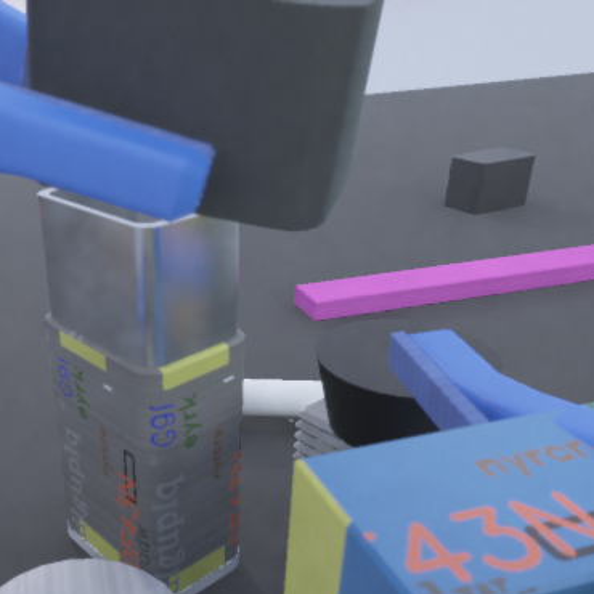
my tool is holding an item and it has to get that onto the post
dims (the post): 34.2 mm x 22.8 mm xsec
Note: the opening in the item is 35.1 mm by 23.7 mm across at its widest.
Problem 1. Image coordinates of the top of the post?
(135, 196)

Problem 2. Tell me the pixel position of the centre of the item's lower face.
(192, 179)

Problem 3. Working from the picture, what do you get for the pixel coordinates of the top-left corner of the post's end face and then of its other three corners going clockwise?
(30, 192), (127, 171), (249, 201), (144, 230)

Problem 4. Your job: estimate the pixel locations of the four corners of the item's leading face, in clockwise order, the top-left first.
(16, 182), (103, 137), (351, 176), (316, 238)

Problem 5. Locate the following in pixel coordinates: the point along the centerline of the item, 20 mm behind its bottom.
(208, 6)

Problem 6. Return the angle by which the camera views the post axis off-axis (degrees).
76°

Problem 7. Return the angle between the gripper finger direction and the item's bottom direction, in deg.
79°

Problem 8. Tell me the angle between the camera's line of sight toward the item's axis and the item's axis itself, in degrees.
73°

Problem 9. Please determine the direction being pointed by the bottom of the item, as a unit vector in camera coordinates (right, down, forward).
[-0.05, 0.84, 0.54]

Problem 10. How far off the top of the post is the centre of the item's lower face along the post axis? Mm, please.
11 mm

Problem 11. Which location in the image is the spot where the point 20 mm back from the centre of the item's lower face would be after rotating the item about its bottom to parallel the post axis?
(191, 5)

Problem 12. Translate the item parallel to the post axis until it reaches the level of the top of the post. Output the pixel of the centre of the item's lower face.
(193, 257)

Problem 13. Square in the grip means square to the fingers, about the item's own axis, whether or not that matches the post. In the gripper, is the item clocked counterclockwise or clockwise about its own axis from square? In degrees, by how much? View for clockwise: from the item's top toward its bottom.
clockwise, 11°

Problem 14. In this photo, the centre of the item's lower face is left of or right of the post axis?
right

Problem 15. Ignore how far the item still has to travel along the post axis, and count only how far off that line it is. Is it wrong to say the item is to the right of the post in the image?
No

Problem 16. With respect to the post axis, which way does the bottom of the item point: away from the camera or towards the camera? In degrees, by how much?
away, 4°

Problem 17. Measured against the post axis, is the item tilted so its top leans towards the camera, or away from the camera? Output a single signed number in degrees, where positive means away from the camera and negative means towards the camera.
-4

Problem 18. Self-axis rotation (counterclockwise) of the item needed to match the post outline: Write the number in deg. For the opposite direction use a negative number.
-30

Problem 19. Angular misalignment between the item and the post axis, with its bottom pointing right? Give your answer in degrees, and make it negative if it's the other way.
-5

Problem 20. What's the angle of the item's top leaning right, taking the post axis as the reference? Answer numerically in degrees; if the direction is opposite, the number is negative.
5

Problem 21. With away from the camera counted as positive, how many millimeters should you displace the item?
34 mm

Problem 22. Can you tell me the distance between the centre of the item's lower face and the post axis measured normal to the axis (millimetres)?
35 mm
